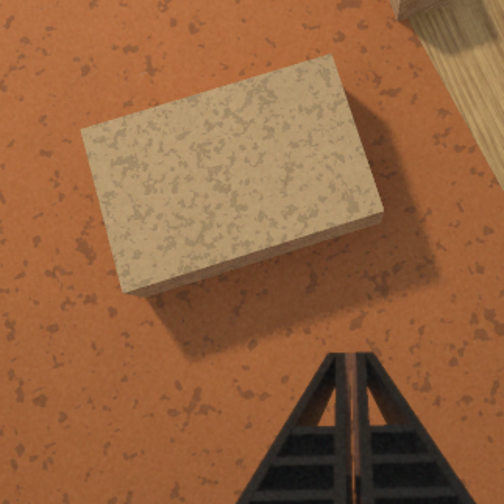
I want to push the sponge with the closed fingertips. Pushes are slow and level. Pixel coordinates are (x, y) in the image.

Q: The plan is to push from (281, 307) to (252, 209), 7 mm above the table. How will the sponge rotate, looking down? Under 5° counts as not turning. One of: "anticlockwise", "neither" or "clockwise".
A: neither
